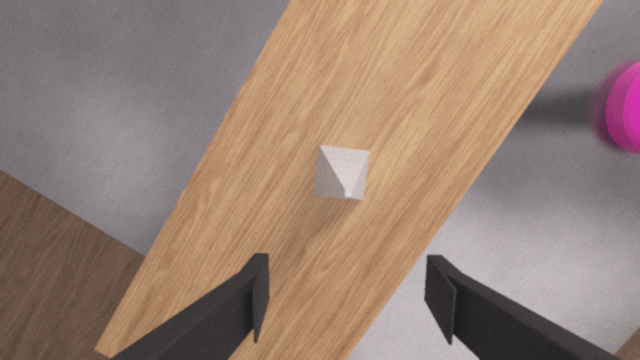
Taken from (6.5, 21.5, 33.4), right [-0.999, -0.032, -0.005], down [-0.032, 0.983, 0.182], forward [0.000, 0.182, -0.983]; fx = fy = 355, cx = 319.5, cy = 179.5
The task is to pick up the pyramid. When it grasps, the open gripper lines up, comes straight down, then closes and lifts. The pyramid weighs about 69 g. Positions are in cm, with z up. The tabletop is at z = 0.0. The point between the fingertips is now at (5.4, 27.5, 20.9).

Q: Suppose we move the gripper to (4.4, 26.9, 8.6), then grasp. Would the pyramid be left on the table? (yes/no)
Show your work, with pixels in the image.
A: Open fingertips: (307, 192) and (390, 193)
Their height above the table: 8.6 cm
Way in: clear.
The fingers overlap it by 0.4 cm from their tips.
Width at the pads: 0.6 cm
Once gripped, the pads press on it about 15° from head-on.
Weight: about 69 g
Center of mass: (342, 177), 0.0 cm horizontally from the middle of where it's gripped
The pads can hold that.
Answer: no

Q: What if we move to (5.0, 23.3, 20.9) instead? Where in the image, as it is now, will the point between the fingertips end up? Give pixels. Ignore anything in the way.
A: (362, 167)

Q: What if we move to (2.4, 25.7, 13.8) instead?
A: (393, 192)
